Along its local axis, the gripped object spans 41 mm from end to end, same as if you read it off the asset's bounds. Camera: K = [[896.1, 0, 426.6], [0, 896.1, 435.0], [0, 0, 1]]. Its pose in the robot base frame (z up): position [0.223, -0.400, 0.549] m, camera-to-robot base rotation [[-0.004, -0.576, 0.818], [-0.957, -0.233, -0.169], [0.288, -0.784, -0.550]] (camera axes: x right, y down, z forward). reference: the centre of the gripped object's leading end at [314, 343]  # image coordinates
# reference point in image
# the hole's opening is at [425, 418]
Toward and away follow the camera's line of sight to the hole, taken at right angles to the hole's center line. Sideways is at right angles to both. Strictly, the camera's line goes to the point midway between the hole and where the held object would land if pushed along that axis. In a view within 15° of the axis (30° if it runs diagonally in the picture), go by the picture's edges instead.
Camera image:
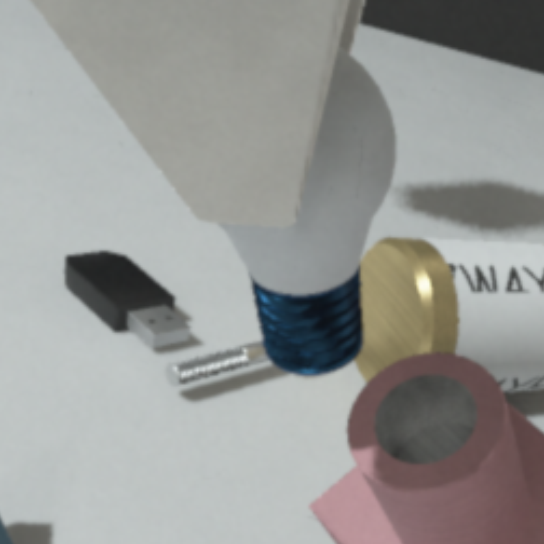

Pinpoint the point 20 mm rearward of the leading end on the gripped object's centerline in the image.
[298, 217]

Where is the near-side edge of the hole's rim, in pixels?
[445, 458]

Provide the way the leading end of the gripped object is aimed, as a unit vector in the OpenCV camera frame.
[0.00, 0.67, 0.74]

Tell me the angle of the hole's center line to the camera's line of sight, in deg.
34 degrees

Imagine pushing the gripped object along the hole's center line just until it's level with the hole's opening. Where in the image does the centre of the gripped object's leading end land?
[348, 407]

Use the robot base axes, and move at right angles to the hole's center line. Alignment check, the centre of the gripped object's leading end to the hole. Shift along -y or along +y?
-y

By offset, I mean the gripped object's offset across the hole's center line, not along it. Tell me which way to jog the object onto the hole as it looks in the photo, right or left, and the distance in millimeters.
Right, 10 millimeters

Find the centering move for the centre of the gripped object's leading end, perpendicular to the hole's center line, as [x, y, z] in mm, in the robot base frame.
[-4.2, -10.9, 4.1]

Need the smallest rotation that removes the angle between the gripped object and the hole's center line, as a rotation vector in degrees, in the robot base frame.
[-12, -11, 1]

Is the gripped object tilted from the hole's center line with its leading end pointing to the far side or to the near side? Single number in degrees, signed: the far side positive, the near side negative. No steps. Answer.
-6

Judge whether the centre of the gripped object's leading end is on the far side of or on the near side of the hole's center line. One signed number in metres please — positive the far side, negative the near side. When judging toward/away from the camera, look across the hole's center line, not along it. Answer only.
0.008
